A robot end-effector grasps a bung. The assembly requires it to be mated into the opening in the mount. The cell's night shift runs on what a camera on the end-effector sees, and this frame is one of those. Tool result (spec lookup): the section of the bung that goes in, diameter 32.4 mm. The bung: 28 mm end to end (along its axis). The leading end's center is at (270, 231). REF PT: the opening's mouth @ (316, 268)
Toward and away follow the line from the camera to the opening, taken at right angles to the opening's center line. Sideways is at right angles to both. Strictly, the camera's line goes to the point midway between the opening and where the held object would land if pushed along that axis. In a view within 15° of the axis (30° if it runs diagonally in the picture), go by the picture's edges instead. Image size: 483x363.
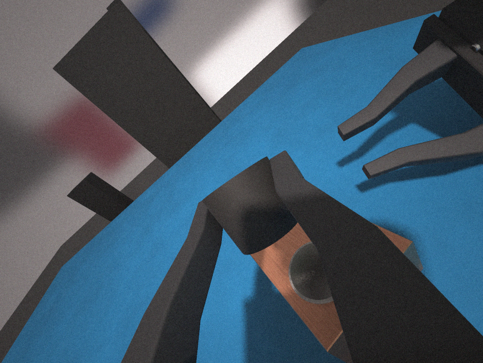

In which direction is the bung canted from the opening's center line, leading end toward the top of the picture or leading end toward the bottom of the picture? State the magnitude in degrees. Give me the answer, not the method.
11° down

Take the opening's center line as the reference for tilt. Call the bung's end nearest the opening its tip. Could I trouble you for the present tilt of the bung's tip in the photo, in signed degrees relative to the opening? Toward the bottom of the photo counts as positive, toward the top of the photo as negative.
+11°

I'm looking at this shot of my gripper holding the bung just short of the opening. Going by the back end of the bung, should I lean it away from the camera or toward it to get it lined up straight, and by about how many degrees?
Toward the camera, 30°
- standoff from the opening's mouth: 50.6 mm

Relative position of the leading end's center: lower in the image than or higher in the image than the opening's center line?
lower

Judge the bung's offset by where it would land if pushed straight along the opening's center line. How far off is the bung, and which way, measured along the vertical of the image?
2.9 mm toward the bottom

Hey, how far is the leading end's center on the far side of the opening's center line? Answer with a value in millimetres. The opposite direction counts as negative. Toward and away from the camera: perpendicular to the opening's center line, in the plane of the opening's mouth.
-4.6

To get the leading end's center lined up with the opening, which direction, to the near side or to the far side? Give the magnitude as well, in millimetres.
4.6 mm to the far side
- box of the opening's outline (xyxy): [290, 242, 346, 299]
